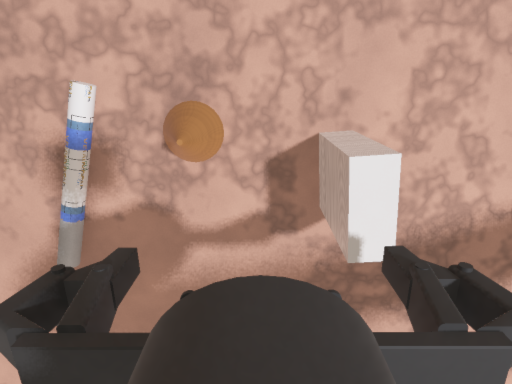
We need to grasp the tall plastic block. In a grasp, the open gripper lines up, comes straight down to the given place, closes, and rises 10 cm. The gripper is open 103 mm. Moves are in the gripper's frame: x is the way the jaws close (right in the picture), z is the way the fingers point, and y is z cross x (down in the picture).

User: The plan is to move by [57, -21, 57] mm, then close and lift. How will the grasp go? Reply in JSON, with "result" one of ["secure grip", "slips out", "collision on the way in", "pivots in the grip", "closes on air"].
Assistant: {"result": "secure grip"}

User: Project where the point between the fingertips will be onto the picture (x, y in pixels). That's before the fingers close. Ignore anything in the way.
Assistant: [360, 174]
